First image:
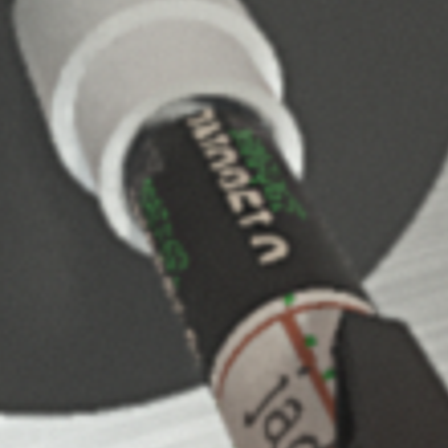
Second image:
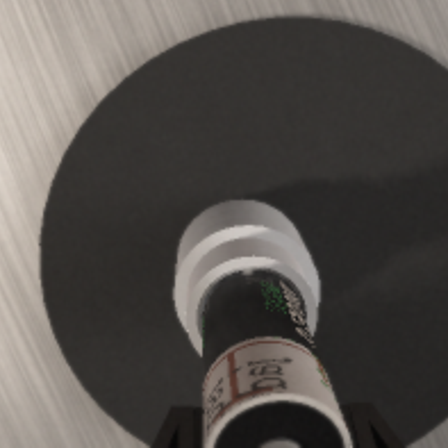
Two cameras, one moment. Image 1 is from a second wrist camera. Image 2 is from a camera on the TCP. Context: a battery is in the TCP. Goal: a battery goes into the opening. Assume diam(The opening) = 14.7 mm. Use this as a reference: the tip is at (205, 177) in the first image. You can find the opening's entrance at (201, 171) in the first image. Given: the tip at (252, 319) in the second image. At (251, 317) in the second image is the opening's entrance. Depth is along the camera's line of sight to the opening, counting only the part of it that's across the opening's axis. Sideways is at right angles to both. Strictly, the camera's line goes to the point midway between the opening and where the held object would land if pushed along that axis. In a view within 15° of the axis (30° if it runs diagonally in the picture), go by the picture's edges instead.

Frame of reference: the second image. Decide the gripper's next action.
It's lined up and straight, so push it straight in.
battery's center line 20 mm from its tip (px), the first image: (265, 294)
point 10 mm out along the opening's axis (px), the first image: (229, 226)
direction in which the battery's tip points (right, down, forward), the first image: [-0.24, -0.44, 0.86]
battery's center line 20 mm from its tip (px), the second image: (260, 363)
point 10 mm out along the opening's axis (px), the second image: (255, 337)
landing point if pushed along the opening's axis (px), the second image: (251, 317)
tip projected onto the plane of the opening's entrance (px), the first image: (202, 171)
